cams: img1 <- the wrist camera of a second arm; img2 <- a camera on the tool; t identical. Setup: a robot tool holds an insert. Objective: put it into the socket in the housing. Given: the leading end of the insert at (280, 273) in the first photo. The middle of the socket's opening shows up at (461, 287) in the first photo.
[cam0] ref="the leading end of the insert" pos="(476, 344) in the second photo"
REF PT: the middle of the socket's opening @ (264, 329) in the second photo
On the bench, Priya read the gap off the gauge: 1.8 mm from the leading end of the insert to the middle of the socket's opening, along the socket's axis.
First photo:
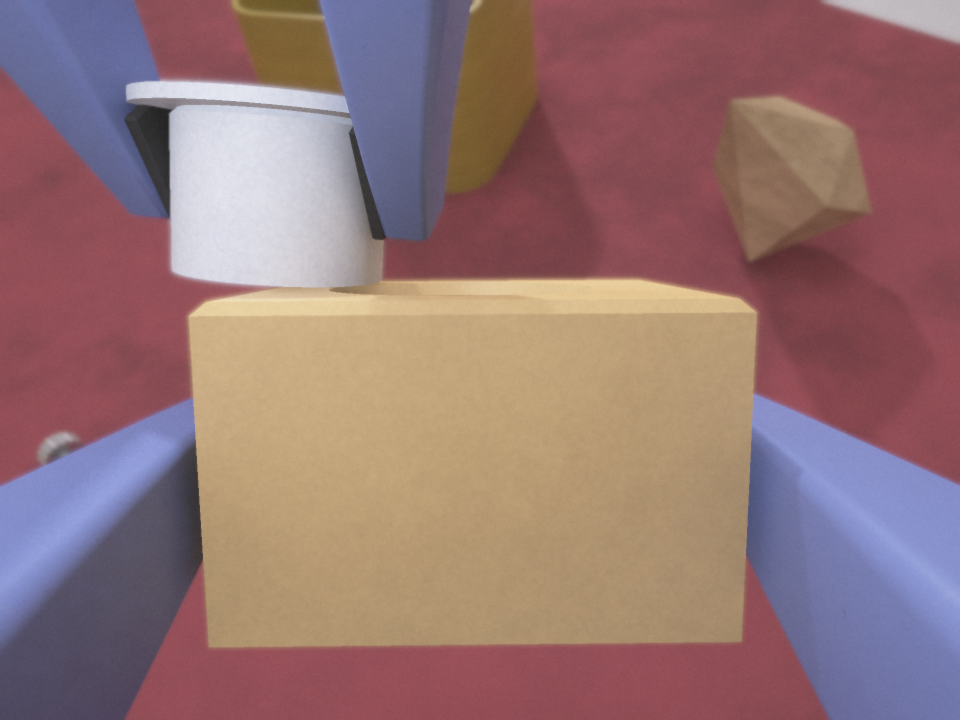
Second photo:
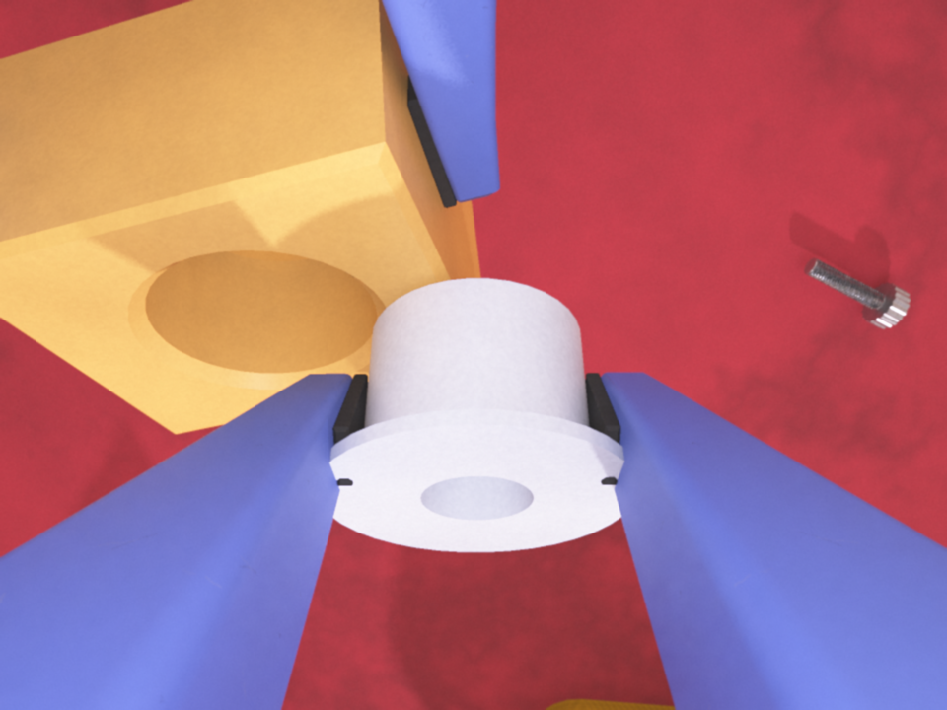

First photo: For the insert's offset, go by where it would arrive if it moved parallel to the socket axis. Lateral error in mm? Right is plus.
-26.8 mm

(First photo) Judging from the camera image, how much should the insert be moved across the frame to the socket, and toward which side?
26.8 mm toward the right

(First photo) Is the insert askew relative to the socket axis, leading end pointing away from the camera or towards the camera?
away

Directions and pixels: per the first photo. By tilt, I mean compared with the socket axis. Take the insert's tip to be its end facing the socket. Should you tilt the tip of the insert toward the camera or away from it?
toward

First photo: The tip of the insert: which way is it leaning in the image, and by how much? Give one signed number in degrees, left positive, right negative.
4°

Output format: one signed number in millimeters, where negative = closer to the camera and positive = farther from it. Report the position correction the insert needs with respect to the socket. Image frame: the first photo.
-17.1
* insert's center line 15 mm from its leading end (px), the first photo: (282, 176)
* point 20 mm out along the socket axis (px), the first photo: (459, 143)
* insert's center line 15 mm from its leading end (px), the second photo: (476, 430)
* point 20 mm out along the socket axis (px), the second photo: (257, 454)
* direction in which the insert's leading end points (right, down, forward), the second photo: [0.00, -0.84, 0.55]
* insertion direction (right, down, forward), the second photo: [-0.09, -0.86, 0.51]
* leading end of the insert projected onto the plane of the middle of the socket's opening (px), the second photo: (475, 334)
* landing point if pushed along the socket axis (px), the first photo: (280, 284)
